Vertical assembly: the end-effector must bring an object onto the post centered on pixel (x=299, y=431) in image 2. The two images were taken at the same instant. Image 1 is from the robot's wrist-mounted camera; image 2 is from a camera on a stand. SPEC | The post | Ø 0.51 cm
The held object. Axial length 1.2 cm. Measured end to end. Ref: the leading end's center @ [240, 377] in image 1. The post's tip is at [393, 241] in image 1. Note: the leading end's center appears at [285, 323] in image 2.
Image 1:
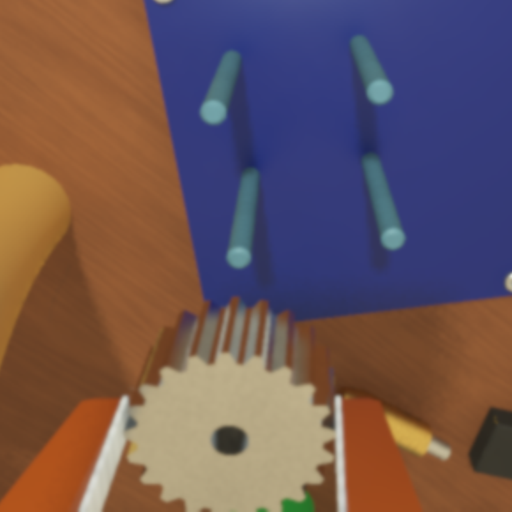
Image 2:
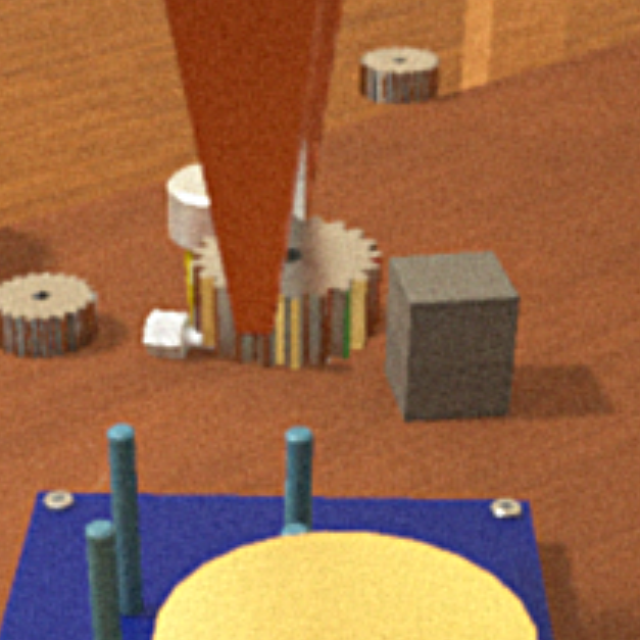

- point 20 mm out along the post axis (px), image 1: [410, 299]
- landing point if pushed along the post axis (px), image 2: [284, 517]
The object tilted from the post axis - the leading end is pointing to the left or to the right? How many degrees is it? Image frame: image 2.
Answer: 0 degrees
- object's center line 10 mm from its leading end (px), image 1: [231, 429]
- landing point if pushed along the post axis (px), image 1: [253, 249]
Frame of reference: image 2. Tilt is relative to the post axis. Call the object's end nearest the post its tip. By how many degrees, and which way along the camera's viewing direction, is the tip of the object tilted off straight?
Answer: 2° away from the camera
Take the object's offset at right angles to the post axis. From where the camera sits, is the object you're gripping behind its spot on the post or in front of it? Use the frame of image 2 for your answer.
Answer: In front
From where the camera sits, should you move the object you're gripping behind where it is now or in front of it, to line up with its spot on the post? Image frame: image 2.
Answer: Behind
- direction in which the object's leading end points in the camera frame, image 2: [0.03, 0.81, 0.59]
